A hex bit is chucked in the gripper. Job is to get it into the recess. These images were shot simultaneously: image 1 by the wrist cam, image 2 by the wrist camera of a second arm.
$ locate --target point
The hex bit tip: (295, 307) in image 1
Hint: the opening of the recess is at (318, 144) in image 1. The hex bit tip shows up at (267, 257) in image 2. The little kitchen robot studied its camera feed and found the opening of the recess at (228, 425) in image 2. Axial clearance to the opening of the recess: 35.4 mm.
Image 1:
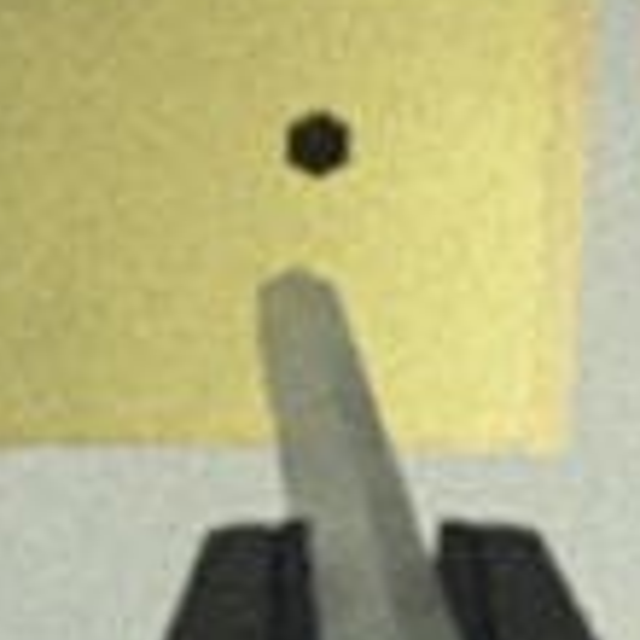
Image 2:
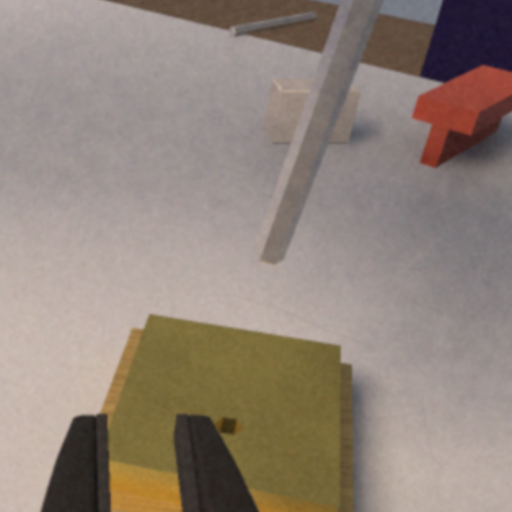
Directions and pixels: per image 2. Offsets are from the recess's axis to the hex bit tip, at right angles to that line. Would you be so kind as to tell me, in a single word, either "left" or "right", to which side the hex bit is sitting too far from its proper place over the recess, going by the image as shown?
right
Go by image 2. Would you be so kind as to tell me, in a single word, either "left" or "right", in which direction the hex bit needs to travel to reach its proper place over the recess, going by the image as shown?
left
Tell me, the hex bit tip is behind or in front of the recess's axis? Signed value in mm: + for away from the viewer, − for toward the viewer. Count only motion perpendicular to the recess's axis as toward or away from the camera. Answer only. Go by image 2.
3
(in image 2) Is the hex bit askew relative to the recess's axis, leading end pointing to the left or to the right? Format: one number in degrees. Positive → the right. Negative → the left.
-7.5
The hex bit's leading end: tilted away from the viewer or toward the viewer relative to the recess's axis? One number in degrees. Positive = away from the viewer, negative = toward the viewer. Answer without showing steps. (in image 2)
0.1
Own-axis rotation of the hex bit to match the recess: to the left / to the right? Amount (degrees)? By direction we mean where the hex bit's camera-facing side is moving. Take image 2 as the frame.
0.0°
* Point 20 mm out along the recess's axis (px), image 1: (338, 234)
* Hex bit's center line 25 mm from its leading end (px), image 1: (326, 427)
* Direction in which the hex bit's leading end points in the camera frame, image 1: [0.00, -0.31, 0.95]
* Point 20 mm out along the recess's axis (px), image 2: (246, 342)
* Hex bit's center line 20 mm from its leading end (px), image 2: (309, 143)
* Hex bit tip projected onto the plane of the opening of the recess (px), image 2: (234, 415)
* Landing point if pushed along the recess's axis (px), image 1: (270, 134)
